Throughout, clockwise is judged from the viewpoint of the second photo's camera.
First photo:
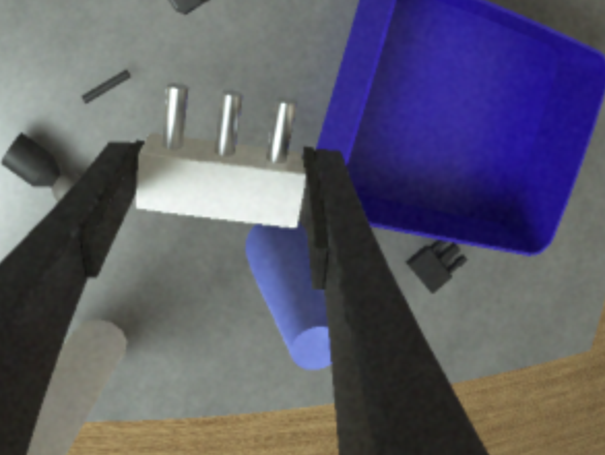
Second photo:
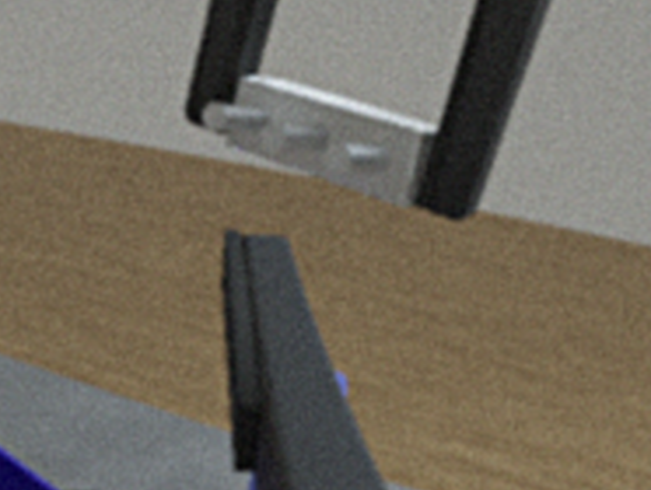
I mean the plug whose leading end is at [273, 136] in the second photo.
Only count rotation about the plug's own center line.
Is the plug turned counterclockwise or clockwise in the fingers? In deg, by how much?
2° counterclockwise
